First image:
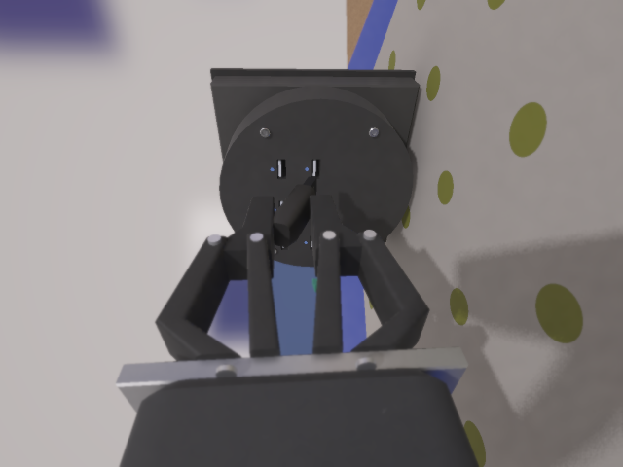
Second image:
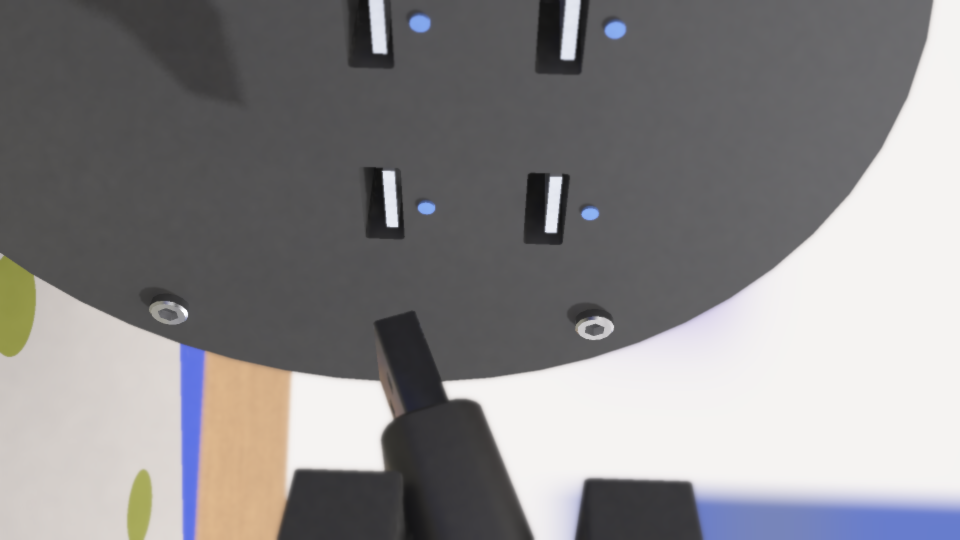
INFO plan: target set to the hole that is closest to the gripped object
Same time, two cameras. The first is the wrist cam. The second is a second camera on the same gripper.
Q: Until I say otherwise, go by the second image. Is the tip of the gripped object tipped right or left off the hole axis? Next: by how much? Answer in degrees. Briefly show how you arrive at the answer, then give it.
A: Tip at [396, 346]
20 mm back along its center line: [456, 512]
If it were straight, that would be at [378, 519]
The difference has a component of 77.0 px right
At about 10.51 px/mm, that's 77.0 / 10.51 = 7.3 mm
Its rear end leans asin(7.3 / 20) = 21° that way, so its tip points left
=> 21° left
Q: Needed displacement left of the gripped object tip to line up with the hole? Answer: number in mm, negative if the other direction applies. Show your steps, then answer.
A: Tip at [396, 346], hole at [382, 204]
Gap along the axis ≈ 20.3 mm
Pushed straight in, it lands at [410, 206]
Its miss has a component of 28.6 px right
Scale that way ≈ 8.5 px/mm
Offset = 28.6 / 8.5 = 3.4 mm
=> 3.4
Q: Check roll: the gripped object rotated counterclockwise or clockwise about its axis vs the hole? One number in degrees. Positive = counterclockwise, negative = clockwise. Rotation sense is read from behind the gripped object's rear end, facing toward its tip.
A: 1
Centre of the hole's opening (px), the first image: [316, 169]
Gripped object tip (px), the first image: [312, 187]
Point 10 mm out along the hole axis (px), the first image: [317, 177]
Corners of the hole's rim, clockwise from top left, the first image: [312, 158], [321, 158], [320, 178], [311, 178]
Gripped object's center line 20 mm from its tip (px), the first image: [299, 206]
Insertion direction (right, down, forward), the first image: [-0.06, -0.62, 0.78]
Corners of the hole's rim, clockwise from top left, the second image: [358, 166], [400, 168], [404, 239], [365, 238]
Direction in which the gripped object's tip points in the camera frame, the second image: [-0.33, -0.75, 0.57]
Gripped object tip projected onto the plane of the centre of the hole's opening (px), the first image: [310, 168]
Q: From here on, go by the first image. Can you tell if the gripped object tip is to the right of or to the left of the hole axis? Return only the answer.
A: Left
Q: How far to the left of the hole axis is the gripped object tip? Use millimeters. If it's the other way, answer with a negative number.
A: 3.3
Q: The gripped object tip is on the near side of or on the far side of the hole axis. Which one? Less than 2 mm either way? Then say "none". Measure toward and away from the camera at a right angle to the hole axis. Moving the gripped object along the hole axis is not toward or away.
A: none
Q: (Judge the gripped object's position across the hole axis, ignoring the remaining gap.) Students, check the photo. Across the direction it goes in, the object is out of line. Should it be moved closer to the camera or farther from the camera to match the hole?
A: Farther
